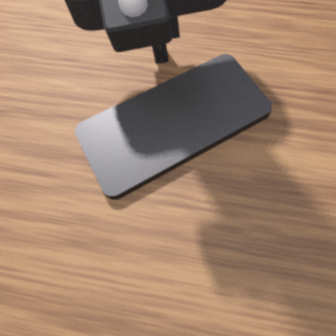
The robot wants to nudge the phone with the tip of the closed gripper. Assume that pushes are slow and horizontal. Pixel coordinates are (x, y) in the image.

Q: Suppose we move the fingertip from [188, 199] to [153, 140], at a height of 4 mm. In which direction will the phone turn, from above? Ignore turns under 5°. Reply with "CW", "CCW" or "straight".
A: CW

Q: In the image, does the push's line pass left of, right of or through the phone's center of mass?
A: Left of it

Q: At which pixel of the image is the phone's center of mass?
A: [175, 120]

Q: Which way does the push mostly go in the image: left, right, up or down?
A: up
